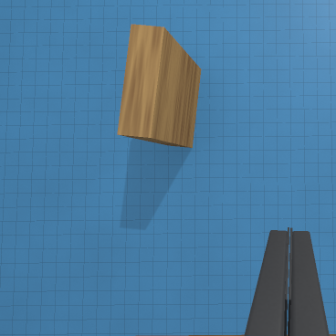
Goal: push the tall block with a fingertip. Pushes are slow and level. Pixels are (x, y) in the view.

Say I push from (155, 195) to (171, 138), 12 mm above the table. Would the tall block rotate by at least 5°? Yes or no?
No
